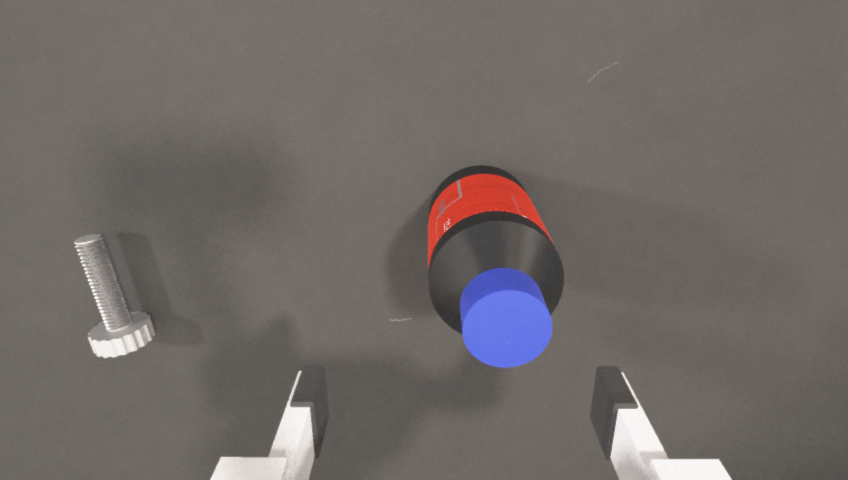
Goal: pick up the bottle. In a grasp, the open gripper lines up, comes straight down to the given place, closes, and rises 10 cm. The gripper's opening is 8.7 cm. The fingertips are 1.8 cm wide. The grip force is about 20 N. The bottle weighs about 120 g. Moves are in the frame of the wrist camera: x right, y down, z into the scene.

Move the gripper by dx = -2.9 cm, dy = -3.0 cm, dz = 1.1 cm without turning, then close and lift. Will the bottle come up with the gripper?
No.

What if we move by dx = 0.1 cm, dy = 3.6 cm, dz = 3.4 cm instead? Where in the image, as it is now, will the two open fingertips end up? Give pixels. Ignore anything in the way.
(343, 459) and (567, 460)

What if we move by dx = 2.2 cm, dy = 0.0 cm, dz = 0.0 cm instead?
(394, 391) and (659, 392)

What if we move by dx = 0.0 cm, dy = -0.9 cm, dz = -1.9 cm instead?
(316, 377) and (612, 378)

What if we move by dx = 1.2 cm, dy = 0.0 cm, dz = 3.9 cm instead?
(374, 364) and (593, 365)

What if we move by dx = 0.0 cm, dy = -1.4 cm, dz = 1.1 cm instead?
(332, 343) and (583, 343)

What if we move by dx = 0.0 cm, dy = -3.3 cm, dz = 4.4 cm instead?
(346, 281) and (559, 282)

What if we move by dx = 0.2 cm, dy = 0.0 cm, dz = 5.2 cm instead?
(353, 358) and (560, 358)

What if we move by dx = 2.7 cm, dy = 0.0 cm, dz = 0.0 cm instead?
(409, 391) and (675, 392)
